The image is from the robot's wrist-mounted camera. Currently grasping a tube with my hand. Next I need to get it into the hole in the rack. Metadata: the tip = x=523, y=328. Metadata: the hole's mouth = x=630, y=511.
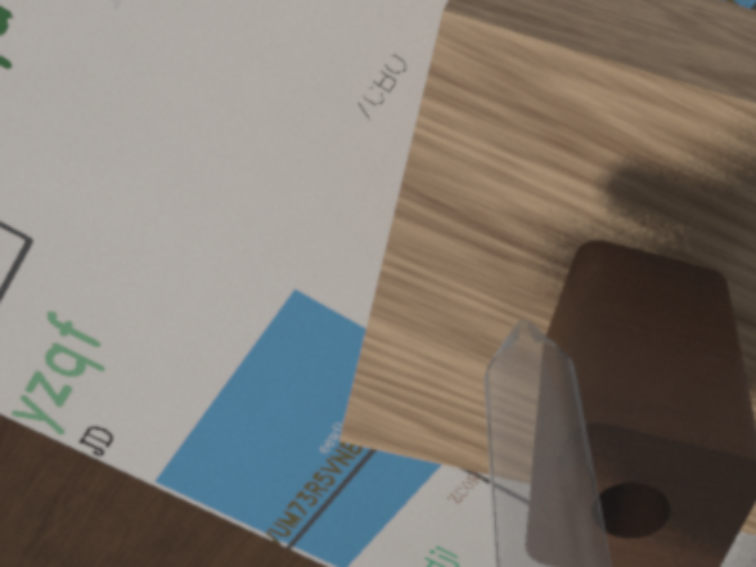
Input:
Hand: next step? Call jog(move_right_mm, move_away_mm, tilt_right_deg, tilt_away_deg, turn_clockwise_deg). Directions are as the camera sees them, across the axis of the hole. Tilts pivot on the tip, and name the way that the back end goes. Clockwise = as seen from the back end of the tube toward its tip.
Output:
jog(17.5, 37.6, -9, 0, 0)
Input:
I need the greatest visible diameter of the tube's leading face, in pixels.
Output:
21 px
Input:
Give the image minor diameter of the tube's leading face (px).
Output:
17 px
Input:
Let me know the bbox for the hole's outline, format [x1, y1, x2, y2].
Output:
[591, 482, 670, 538]
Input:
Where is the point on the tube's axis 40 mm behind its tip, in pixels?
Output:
x=551, y=551
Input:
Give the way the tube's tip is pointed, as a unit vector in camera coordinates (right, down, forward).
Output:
[-0.15, -0.48, 0.87]
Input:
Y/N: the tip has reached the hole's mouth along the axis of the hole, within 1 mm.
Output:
yes
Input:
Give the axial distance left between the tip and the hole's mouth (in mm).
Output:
0.4 mm
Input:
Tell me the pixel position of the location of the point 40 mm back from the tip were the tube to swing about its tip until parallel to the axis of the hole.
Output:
x=496, y=554
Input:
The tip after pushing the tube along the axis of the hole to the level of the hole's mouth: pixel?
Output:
x=523, y=326
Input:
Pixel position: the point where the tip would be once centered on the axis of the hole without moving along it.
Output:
x=631, y=513
